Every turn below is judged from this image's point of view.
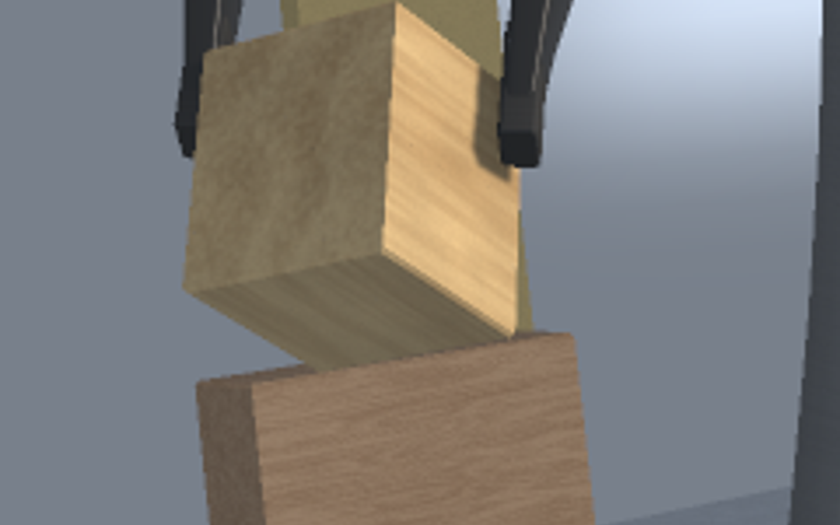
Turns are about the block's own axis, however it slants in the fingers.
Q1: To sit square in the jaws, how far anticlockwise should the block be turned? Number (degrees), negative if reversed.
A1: -27
